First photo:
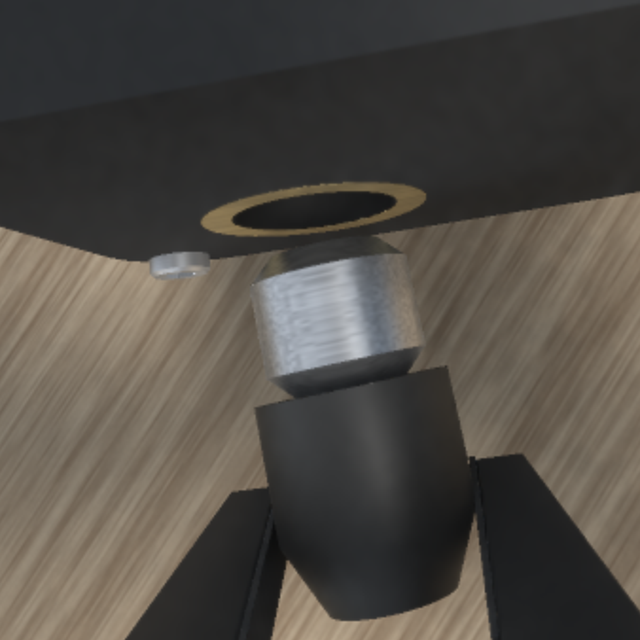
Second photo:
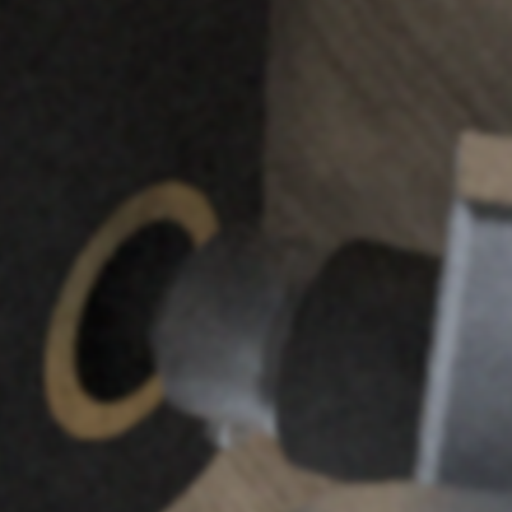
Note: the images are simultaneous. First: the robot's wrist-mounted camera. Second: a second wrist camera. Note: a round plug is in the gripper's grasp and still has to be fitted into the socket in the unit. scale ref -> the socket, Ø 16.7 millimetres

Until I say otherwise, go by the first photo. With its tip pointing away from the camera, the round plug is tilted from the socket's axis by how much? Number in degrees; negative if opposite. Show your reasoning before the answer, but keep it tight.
If it were straight, the round plug would be seen about 80° from end-on
It's seen about 82° from end-on
Its tail end leans 82 - 80 = 2° away from the camera, so its tip points toward the camera
Answer: -2

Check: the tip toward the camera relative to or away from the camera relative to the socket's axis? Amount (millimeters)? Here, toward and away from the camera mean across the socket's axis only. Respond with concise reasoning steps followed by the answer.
The first photo: tip at x=324, y=249, socket at x=315, y=211
The second photo: tip at x=191, y=311, socket at x=138, y=311
Let g be the gap along the axis, d the offset away from the first photo's camera, and s the offset to the right in the first photo
s ≈ 0.5 mm
In the first photo it looks 3.9 mm out along the axis: 0.98 g + 0.2 d = 3.9
In the second photo it looks -1.6 mm across the axis (down is positive): -0.49 d - 0.87 s = -1.6
Solving: g = 3.5 mm, d = 2.4 mm
Answer: away, 2.4 mm
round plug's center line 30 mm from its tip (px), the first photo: x=384, y=552
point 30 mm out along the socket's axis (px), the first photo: x=351, y=524
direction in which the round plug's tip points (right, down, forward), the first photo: [-0.21, -0.96, 0.19]
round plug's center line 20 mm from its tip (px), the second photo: x=402, y=371
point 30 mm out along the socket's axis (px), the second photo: x=453, y=437
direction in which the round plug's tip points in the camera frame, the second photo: [-0.92, -0.21, 0.32]
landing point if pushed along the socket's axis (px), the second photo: x=158, y=298
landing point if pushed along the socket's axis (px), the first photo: x=320, y=216

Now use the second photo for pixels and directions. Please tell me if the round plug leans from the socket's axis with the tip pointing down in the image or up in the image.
down

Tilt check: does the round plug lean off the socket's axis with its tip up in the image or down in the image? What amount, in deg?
down, 5°
